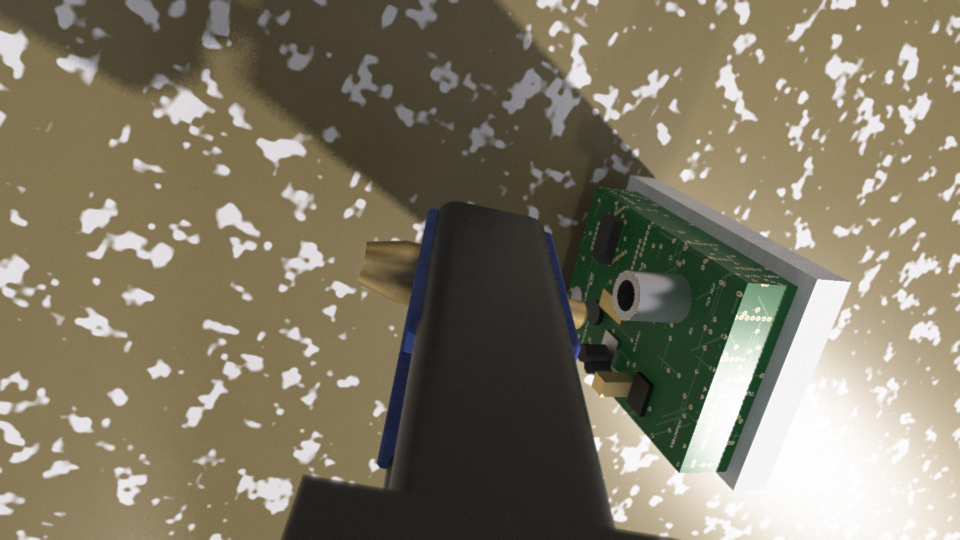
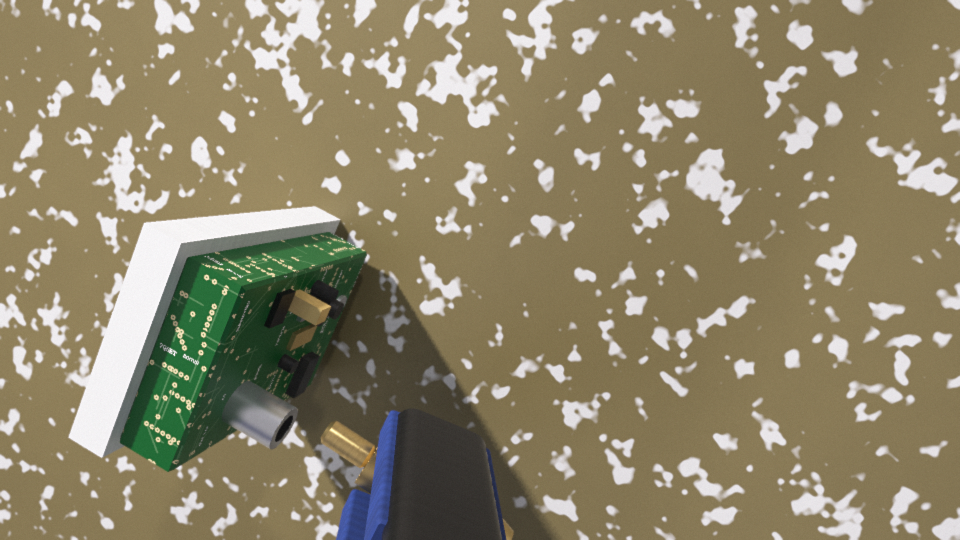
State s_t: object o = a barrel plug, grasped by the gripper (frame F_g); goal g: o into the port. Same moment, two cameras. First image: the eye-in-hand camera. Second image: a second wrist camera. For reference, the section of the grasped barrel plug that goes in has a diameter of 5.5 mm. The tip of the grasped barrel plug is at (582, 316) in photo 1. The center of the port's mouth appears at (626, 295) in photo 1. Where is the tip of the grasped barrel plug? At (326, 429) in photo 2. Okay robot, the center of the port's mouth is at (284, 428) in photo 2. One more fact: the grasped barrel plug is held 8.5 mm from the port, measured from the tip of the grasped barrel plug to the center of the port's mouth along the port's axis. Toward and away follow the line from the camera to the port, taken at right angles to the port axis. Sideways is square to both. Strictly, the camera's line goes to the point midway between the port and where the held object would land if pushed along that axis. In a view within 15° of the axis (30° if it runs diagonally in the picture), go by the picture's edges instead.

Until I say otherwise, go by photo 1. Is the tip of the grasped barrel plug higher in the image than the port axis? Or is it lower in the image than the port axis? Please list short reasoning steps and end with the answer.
Tip at (582, 316), port at (626, 295)
Gap along the axis ≈ 8.5 mm
Pushed straight in, it lands at (620, 318)
Its miss has a component of 22.8 px toward the bottom of the picture
Scale that way ≈ 5.04 px/mm
Offset = 22.8 / 5.04 = 4.5 mm
Answer: lower

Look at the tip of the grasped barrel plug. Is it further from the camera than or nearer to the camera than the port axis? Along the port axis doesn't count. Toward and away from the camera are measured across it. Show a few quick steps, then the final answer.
Photo 1: tip at (582, 316), port at (626, 295)
Photo 2: tip at (326, 429), port at (284, 428)
Let g be the gap along the axis, d the offset away from photo 1's camera, and s the offset downward in photo 1
s ≈ 4.5 mm
In photo 1 it looks 8.0 mm out along the axis: 0.84 g + 0.54 d - 0.01 s = 8.0
In photo 2 it looks -4.0 mm across the axis (down is positive): -0.82 d - 0.57 s = -4.0
Solving: g = 8.5 mm, d = 1.8 mm
Answer: further

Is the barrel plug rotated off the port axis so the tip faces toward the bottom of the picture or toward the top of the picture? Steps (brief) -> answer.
Tip at (582, 316)
30 mm back along its center line: (437, 280)
If it were straight, that would be at (436, 308)
The difference has a component of 28.1 px toward the top of the picture
At about 5.52 px/mm, that's 28.1 / 5.52 = 5.1 mm
Its tail end leans asin(5.1 / 30) = 10° that way, so its tip points toward the bottom of the picture
Answer: down

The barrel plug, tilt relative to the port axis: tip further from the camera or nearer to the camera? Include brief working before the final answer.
If it were straight, the barrel plug would be seen about 60° from end-on
It's seen about 64° from end-on
Its tail end leans 64 - 60 = 4° further from the camera, so its tip points nearer to the camera
Answer: nearer

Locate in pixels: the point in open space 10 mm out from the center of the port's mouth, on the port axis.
(581, 292)

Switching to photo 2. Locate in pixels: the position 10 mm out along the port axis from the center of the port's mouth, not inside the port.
(324, 451)

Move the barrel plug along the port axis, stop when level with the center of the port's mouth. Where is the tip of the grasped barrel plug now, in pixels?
(291, 409)

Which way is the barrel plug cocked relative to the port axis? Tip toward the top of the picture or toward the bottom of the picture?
up

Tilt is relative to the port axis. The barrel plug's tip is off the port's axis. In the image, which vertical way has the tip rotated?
Up

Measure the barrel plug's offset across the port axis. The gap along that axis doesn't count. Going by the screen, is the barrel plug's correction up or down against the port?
The correction is down on the screen.
